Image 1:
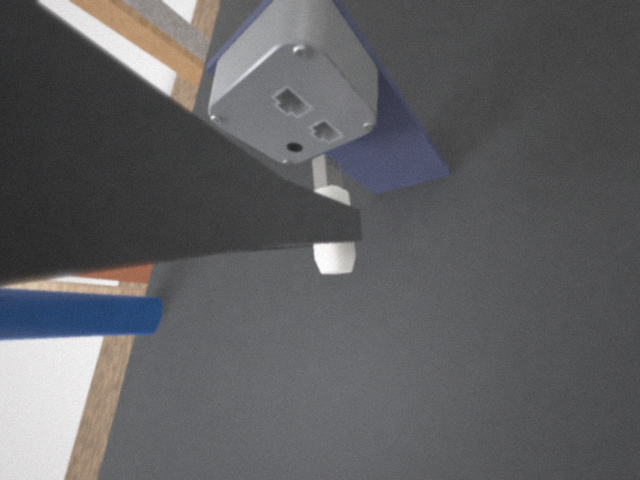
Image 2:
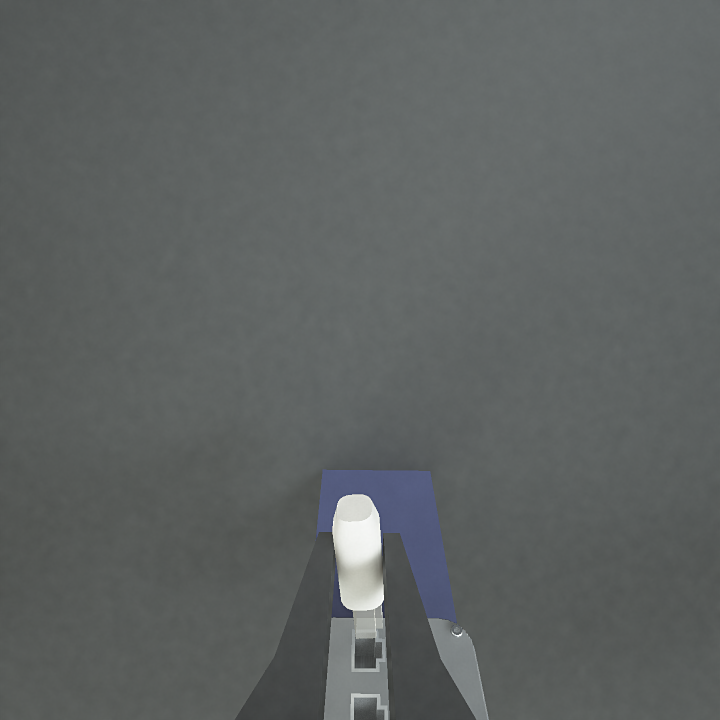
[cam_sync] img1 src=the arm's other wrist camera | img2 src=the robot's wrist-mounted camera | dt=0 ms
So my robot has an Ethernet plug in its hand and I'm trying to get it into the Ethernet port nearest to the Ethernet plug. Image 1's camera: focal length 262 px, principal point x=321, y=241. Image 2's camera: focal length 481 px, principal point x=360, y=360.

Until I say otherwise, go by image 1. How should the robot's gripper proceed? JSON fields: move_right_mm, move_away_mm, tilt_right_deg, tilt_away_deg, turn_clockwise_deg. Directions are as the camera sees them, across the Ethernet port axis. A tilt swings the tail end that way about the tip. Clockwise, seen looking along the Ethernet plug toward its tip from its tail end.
{"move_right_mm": -0.7, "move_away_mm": -1.0, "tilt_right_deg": -8, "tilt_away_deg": -2, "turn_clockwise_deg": 0}
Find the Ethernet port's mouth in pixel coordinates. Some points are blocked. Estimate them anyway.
x=326, y=131
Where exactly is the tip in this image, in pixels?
x=326, y=161
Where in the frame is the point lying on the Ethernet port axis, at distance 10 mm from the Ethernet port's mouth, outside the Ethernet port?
x=325, y=151
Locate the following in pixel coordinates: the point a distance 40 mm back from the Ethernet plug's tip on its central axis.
x=334, y=251
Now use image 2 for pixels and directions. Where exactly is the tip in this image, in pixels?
x=366, y=622
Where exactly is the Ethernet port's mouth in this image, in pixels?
x=365, y=649
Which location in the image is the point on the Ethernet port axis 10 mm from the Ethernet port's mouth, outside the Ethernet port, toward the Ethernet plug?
x=365, y=633
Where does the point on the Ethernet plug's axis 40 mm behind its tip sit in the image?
x=356, y=529
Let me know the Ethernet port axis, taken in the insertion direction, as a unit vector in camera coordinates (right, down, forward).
[-0.01, 0.87, 0.50]
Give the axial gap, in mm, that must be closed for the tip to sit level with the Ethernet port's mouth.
14 mm
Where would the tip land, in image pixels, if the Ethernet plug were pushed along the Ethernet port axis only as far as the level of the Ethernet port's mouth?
x=365, y=646
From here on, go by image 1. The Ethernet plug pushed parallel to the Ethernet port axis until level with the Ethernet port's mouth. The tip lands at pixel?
x=328, y=133
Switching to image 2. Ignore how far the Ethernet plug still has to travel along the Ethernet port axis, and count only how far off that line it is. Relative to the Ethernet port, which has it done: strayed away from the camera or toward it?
away
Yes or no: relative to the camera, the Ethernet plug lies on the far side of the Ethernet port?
Yes
